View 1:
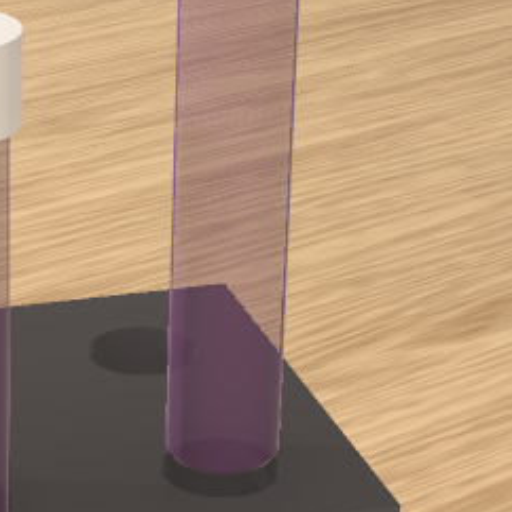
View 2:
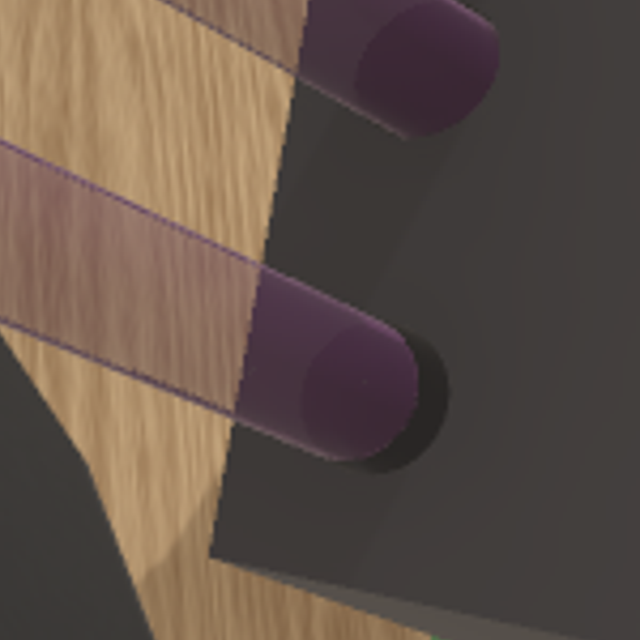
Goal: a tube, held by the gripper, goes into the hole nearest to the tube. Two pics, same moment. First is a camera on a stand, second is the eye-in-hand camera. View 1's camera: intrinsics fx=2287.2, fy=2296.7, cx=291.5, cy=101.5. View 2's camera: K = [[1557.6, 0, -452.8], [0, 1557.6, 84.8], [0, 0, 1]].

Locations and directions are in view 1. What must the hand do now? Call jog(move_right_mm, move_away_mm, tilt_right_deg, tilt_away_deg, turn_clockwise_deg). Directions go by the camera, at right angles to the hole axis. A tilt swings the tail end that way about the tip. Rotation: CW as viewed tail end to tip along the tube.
jog(-0.2, 0.2, 0, 0, 0)
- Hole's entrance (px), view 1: (220, 467)
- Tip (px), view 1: (222, 449)
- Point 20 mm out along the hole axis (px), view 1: (225, 328)
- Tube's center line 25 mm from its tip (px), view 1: (228, 273)
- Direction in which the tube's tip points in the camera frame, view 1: [-0.04, 0.94, 0.34]
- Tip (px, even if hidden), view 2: (353, 390)
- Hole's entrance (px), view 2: (372, 396)
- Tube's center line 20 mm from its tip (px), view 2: (222, 331)
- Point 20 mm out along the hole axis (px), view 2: (243, 339)
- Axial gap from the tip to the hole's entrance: 3 mm
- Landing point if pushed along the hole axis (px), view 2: (369, 397)
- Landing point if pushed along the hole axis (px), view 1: (221, 468)
